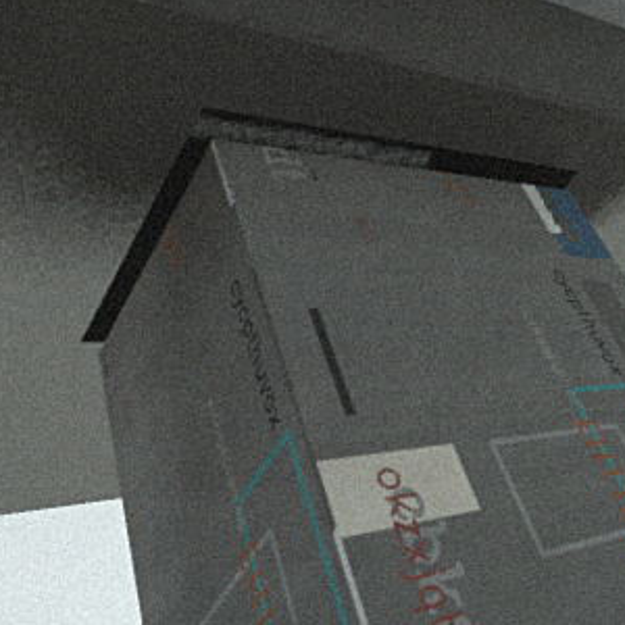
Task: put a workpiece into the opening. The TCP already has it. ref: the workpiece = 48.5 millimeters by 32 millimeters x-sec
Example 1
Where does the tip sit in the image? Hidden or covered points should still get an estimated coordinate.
(358, 261)
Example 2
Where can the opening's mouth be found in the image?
(357, 247)
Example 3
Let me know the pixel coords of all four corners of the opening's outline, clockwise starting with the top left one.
(202, 106), (578, 170), (454, 335), (79, 343)
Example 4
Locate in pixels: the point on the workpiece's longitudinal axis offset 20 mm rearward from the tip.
(414, 395)
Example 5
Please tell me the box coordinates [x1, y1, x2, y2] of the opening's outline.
[79, 106, 578, 343]
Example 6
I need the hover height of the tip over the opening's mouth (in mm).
1
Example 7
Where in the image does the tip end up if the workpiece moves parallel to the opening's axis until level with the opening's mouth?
(355, 253)
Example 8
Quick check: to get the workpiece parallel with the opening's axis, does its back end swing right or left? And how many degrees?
0.0°
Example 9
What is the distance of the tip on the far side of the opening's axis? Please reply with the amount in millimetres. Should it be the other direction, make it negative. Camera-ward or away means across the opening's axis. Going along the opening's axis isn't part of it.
1
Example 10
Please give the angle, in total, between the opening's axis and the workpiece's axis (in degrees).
0.0
